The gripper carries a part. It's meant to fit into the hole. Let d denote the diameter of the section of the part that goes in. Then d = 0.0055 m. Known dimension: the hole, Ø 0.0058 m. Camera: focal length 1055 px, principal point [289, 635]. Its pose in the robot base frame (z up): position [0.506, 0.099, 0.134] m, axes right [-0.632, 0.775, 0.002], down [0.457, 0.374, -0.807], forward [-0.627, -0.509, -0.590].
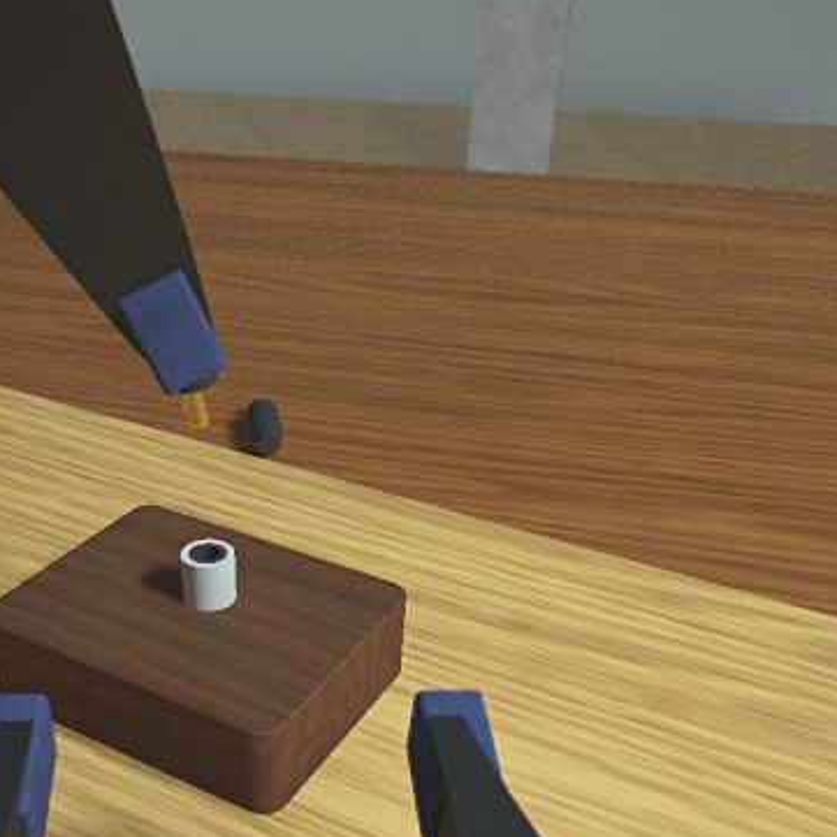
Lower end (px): [199, 424]
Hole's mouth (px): [207, 553]
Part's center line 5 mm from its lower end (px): [195, 404]
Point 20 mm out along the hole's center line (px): [203, 476]
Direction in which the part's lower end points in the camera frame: [0.10, 0.72, 0.69]
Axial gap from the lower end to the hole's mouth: 31.1 mm
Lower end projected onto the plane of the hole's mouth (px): [206, 546]
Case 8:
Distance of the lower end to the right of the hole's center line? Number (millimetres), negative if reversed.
-0.3
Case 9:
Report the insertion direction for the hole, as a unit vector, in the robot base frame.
[0.00, 0.00, -1.00]
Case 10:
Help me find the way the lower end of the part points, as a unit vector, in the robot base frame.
[-0.17, 0.00, -0.99]
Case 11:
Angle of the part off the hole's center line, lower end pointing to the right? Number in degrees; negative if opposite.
7
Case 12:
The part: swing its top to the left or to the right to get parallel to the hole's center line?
Right
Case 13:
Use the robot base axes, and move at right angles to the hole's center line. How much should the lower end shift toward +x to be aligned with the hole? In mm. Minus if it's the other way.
1.9
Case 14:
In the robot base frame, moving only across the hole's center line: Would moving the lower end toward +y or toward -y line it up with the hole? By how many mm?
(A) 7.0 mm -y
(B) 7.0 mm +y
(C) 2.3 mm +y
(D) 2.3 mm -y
C
